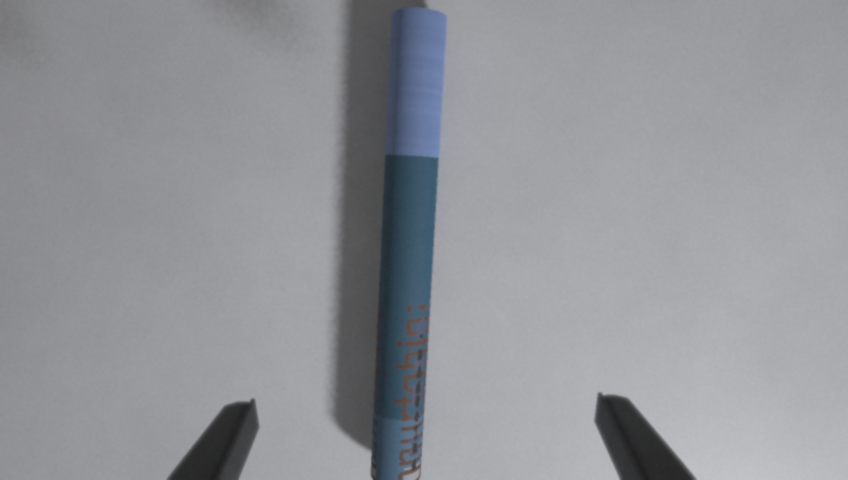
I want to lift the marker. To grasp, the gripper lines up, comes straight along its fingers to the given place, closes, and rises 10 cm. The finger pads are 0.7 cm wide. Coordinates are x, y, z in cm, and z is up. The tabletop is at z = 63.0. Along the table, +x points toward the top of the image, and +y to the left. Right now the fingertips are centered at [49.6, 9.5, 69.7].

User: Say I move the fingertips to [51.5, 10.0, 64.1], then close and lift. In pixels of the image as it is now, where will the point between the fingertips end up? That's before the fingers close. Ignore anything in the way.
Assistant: [409, 266]

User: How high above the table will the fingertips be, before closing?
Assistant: 1.1 cm

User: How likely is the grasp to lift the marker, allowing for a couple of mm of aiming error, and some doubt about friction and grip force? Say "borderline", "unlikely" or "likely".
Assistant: borderline

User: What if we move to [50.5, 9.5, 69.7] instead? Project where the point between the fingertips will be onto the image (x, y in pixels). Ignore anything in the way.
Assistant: [426, 368]
